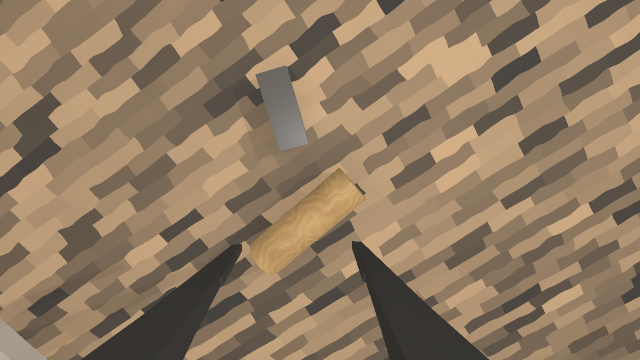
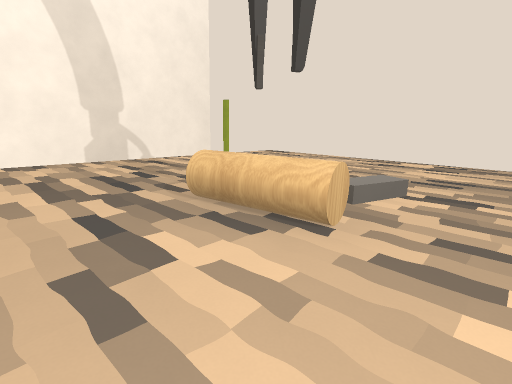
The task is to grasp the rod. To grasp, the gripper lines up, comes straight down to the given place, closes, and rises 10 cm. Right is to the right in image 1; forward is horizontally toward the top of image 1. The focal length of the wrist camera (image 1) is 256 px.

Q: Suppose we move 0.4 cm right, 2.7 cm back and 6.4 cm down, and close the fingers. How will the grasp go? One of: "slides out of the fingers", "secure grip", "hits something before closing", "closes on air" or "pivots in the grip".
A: hits something before closing

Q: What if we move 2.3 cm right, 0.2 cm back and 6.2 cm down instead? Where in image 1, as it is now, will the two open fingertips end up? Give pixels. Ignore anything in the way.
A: (290, 213) and (367, 211)

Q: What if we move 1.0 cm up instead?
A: (237, 256) and (354, 253)

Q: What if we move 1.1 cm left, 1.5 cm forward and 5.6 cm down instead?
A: (246, 195) and (327, 194)
